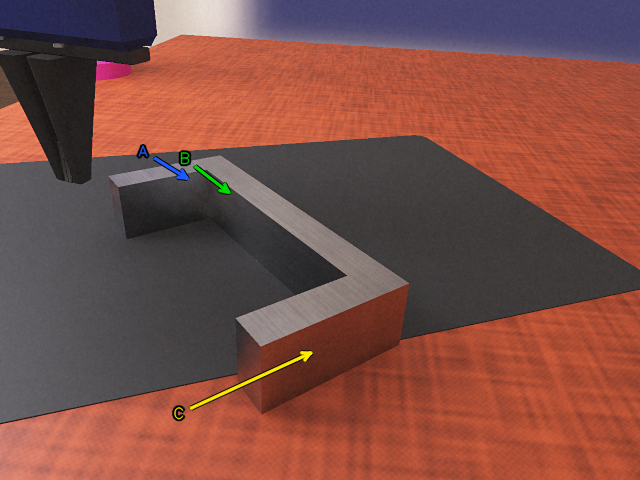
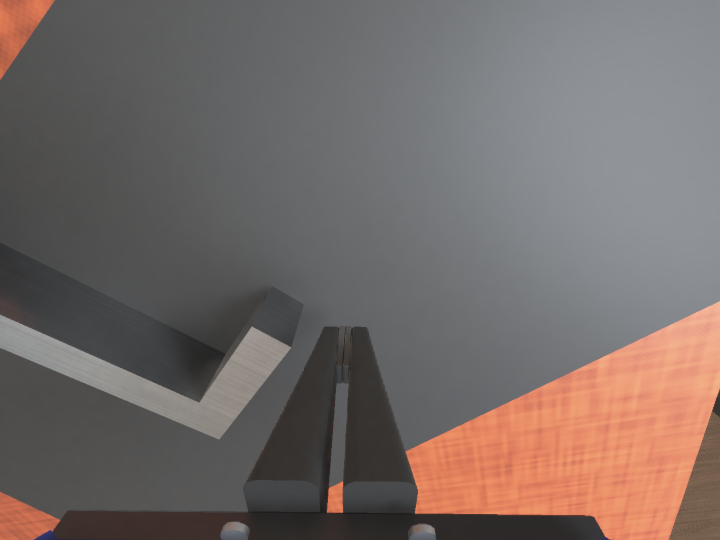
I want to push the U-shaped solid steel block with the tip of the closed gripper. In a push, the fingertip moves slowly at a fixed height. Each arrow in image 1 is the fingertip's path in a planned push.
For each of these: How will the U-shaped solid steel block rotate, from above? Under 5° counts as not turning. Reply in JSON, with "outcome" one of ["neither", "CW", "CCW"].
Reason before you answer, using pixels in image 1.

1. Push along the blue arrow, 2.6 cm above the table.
Center of mass: (257, 243)
Path: (155, 158) to (186, 178)
Looking along the push, its line passes 0.1 cm left of the center of mass.
That leaves almost no lever to turn it.
Answer: {"outcome": "neither"}
